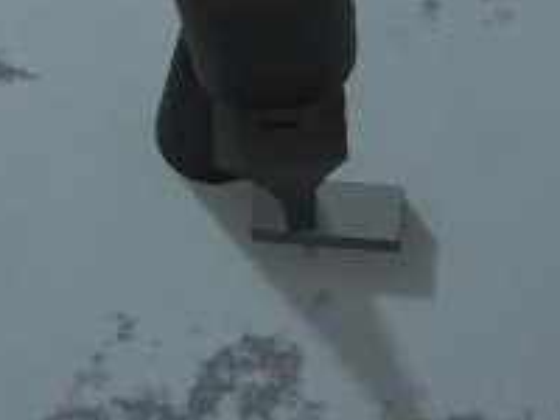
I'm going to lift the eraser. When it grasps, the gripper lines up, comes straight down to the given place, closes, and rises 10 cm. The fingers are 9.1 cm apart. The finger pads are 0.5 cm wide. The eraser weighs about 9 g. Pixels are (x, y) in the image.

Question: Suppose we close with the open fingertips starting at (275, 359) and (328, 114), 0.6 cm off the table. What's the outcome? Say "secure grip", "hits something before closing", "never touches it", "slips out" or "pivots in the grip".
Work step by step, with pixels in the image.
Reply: Way in: clear.
The fingers overlap it by 0.6 cm from their tips.
Width at the pads: 2.1 cm
Once gripped, the pads press on it about 5° from head-on.
Weight: about 9 g
Center of mass: (328, 213), 0.7 cm horizontally from the middle of where it's gripped
The pads can hold that.
Answer: secure grip
